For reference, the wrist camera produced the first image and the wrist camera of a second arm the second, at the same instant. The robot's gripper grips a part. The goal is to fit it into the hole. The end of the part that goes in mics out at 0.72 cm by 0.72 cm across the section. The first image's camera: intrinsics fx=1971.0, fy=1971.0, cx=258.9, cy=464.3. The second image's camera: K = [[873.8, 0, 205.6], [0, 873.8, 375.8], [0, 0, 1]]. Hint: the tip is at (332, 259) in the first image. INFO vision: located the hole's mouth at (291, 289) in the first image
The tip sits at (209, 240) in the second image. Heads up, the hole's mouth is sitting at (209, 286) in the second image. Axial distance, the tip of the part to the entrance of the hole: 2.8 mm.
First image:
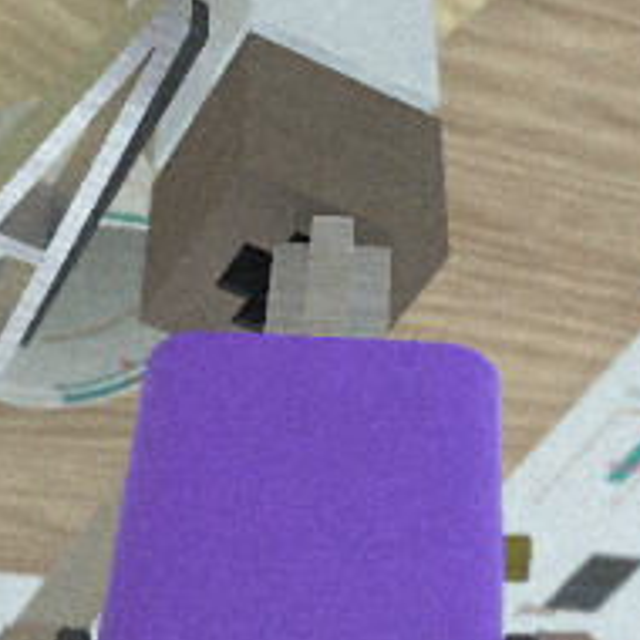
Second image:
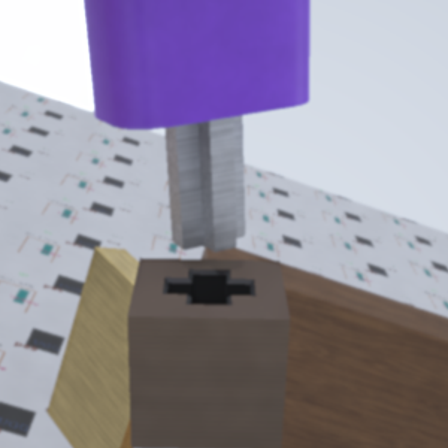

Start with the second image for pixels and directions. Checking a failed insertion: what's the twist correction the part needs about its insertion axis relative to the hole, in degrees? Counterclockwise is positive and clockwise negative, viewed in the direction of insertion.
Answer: -28°

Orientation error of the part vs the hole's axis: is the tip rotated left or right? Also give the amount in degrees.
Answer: Right, 3°

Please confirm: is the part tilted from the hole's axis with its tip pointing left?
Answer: No

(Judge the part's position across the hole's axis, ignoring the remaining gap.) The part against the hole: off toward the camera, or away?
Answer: away
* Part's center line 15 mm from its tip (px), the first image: (319, 429)
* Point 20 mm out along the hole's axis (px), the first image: (287, 522)
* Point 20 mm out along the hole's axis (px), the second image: (213, 73)
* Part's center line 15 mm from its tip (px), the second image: (202, 88)
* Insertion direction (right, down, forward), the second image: [-0.02, 0.88, 0.48]
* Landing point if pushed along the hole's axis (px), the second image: (208, 265)
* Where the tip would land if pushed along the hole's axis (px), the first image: (332, 230)

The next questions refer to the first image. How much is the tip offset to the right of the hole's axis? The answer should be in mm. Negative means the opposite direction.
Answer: 3

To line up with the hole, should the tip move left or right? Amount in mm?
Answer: Left, 3 mm
